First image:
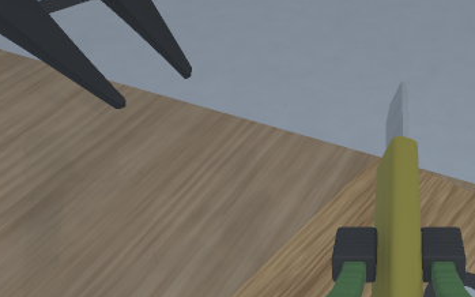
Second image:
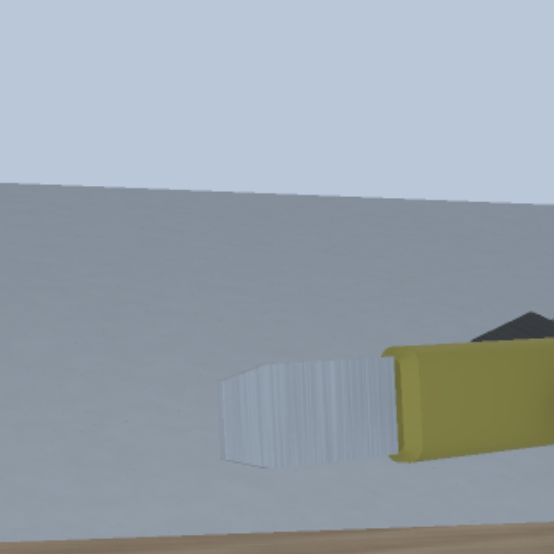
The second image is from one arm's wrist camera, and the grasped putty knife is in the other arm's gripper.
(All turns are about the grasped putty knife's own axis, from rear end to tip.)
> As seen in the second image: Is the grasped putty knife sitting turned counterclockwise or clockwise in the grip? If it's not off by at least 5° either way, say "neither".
Counterclockwise
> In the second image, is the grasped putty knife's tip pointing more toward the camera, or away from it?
Toward
